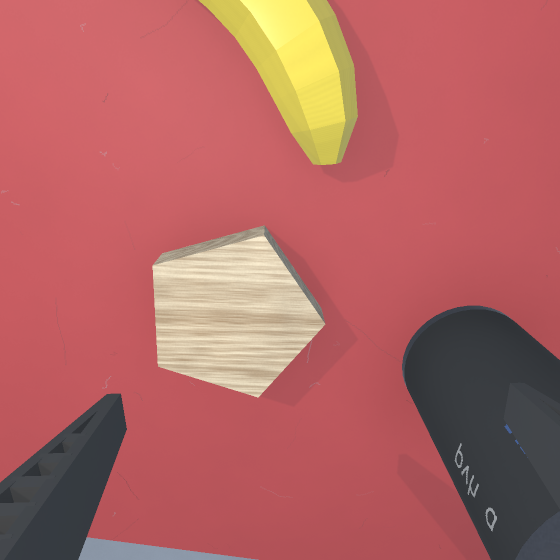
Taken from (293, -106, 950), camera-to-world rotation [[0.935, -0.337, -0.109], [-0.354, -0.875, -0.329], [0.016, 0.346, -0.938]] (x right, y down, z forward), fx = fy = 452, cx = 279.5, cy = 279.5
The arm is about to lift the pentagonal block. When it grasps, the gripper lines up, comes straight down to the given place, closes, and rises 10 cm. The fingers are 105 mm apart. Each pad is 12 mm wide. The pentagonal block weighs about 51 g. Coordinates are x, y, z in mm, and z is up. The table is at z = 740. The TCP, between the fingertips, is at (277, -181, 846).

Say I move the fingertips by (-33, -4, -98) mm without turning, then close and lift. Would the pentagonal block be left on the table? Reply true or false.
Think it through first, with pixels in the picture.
Open fingertips: (129, 314) and (345, 308)
Their height above the table: 8 mm
Way in: clear.
The fingers overlap it by 11 mm from their tips.
Width at the pads: 79 mm
Once gripped, the pads press on it head-on.
Weight: about 51 g
Center of mass: (233, 312), 4 mm horizontally from the middle of where it's gripped
The pads can hold that.
Answer: false
